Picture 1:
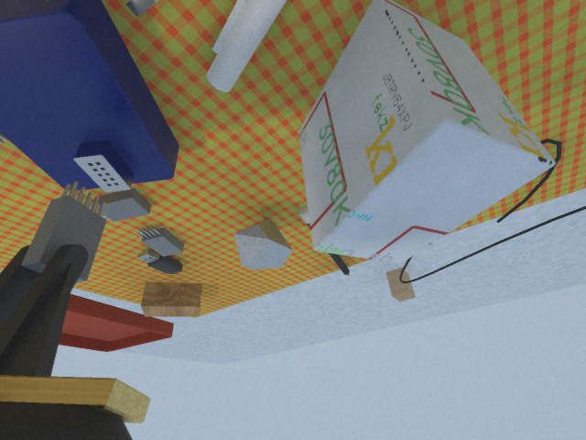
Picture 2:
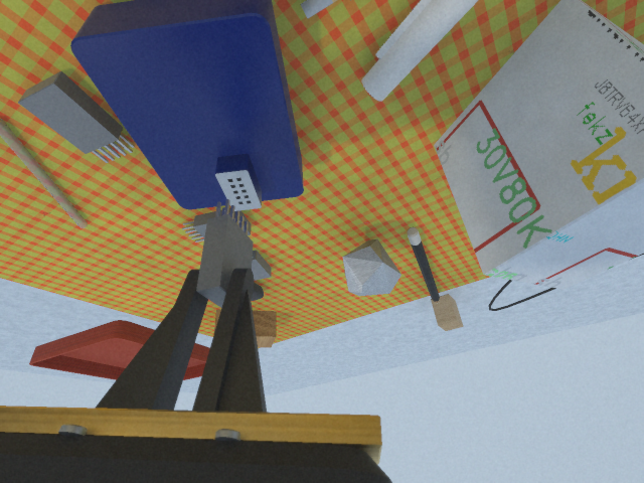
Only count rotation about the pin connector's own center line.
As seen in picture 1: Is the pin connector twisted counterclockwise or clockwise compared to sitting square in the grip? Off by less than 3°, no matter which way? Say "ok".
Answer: counterclockwise
